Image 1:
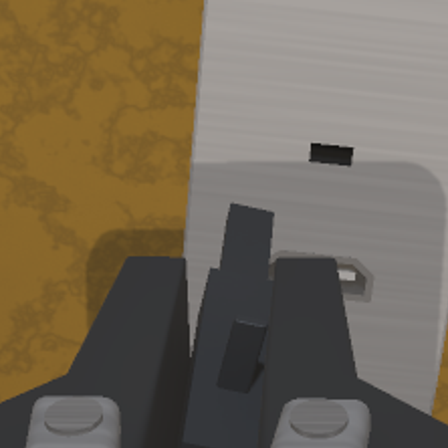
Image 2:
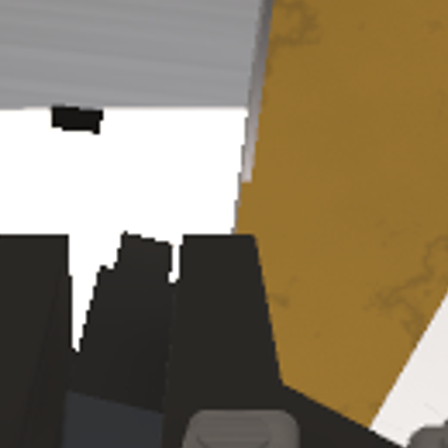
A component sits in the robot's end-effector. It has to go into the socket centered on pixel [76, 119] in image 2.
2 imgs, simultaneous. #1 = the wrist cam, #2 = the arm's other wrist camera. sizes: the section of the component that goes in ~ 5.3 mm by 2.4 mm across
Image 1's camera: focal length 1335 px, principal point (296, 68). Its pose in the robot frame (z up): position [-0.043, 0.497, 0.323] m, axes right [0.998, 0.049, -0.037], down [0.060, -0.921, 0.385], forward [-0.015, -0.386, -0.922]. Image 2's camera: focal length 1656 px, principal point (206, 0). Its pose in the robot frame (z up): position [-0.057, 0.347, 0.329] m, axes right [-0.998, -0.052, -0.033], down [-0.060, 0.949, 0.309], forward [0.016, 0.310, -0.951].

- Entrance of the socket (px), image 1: (331, 154)
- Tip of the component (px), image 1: (250, 214)
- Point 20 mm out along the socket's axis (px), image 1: (329, 227)
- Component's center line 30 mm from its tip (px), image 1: (228, 391)
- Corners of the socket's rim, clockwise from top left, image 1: (311, 142), (353, 147), (351, 166), (308, 161)
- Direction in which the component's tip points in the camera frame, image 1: [0.04, -0.48, 0.87]
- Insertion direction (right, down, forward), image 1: [0.04, -0.38, 0.92]
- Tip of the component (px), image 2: (146, 247)
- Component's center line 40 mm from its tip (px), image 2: (111, 437)
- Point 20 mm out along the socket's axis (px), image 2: (54, 196)
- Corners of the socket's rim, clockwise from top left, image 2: (51, 104), (103, 110), (101, 134), (48, 128)
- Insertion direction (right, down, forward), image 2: [0.03, -0.31, 0.95]
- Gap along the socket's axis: 24 mm
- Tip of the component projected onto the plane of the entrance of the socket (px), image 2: (160, 151)
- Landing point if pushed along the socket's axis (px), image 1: (262, 129)

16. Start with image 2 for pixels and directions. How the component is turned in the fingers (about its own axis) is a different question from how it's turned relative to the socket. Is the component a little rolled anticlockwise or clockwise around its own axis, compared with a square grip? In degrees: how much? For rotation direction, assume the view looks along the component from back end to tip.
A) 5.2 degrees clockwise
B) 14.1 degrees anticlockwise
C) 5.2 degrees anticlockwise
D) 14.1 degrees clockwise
D

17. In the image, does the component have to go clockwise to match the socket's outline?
No.

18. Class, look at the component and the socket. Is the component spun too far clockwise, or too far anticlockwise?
clockwise

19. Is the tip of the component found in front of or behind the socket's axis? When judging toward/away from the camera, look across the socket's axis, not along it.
Behind

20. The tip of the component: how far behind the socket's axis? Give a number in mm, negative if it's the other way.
2

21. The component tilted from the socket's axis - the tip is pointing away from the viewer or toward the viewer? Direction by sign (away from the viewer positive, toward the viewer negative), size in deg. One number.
6.3

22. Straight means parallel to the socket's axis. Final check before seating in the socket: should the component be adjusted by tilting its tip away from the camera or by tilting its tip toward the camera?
It should be adjusted by tilting its tip 6.3° toward the camera.

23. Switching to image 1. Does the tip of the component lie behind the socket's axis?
No
